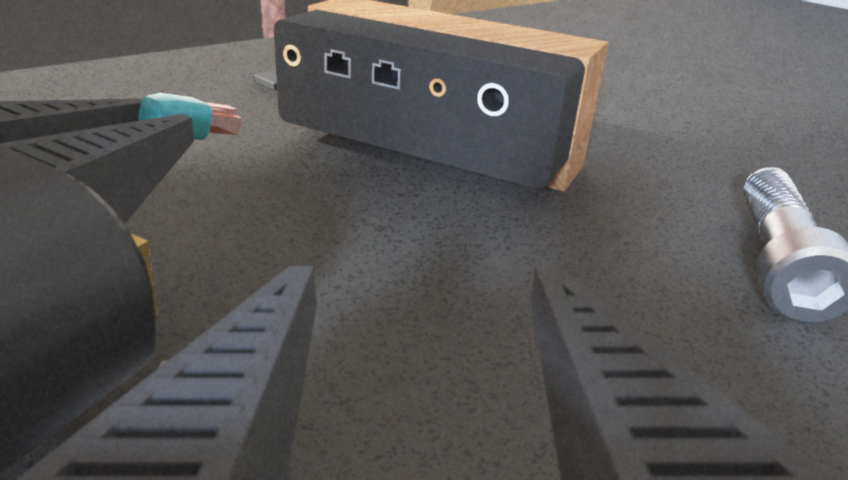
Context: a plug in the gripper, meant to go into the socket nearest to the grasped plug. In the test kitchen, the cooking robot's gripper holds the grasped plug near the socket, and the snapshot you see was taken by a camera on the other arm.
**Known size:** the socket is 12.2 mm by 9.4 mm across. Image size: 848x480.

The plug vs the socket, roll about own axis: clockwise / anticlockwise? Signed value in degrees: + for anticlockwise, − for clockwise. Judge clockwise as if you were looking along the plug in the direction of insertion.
-3
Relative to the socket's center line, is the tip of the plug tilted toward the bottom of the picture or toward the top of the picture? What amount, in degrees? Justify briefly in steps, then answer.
Tip at (230, 122)
30 mm back along its center line: (160, 114)
If it were straight, that would be at (168, 148)
The difference has a component of 34.3 px toward the top of the picture
At about 3.16 px/mm, that's 34.3 / 3.16 = 10.9 mm
Its back end leans asin(10.9 / 30) = 21° that way, so its tip points toward the bottom of the picture
=> down, 21°
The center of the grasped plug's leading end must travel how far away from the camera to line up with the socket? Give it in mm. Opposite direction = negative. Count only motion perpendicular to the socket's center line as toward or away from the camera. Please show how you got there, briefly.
Tip at (230, 122), socket at (337, 65)
Gap along the axis ≈ 77.1 mm
Pushed straight in, it lands at (344, 72)
Its miss has a component of 4.1 px nearer to the camera
Scale that way ≈ 1.74 px/mm
Offset = 4.1 / 1.74 = 2.4 mm
=> 2.4
